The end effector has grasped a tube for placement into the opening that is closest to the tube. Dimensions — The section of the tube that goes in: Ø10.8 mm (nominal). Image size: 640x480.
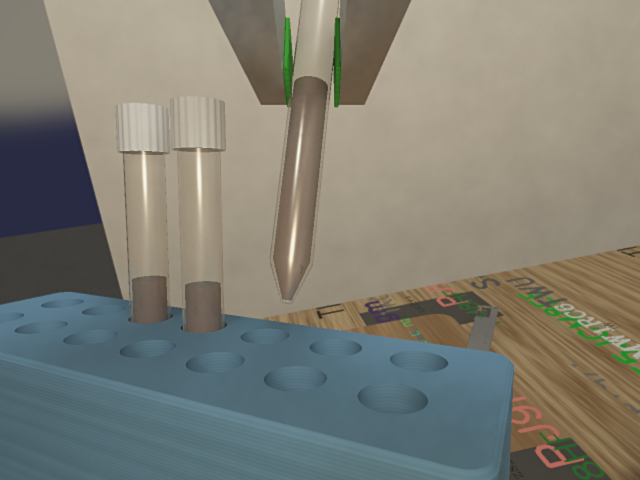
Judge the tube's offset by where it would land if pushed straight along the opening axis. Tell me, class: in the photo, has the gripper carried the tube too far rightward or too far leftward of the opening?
It has carried it too far rightward.
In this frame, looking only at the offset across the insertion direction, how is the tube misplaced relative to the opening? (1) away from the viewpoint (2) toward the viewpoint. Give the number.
2
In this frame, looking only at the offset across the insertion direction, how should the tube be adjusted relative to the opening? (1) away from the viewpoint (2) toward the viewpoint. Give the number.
1
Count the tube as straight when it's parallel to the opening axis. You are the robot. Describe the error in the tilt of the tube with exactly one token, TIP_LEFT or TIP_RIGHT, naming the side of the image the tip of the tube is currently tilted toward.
TIP_LEFT
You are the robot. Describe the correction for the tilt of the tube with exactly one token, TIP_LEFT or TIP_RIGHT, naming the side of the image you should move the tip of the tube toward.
TIP_RIGHT
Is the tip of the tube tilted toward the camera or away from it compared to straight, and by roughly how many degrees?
Toward the camera, 17°
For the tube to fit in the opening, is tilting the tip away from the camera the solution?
Yes
